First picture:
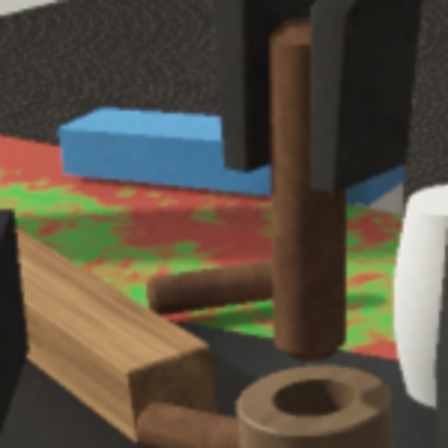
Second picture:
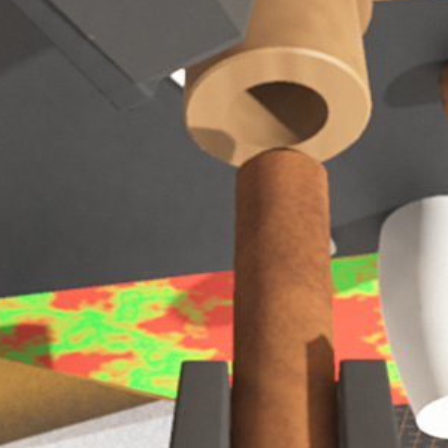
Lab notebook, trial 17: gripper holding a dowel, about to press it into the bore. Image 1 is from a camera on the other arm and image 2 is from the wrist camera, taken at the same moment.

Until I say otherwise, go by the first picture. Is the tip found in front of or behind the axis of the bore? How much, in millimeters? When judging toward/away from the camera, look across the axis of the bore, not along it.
behind, 0.1 mm

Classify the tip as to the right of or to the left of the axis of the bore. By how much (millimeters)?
0.0 mm
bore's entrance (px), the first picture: [313, 397]
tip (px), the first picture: [310, 351]
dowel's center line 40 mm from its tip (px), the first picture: [308, 72]
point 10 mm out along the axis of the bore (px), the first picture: [308, 333]
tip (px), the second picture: [281, 164]
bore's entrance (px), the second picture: [277, 115]
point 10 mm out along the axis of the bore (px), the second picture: [282, 183]
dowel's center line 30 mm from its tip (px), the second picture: [284, 420]
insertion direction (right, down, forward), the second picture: [-0.05, -0.76, 0.65]
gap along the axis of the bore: 7.2 mm
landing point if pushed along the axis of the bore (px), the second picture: [277, 116]
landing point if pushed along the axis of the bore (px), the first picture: [313, 397]
